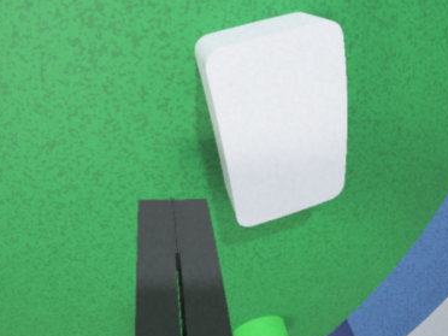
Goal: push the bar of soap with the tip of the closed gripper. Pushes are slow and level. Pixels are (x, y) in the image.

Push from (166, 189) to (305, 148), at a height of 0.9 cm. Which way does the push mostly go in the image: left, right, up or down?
right

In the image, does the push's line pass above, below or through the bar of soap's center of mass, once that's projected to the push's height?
Below it

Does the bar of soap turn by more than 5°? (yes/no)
yes
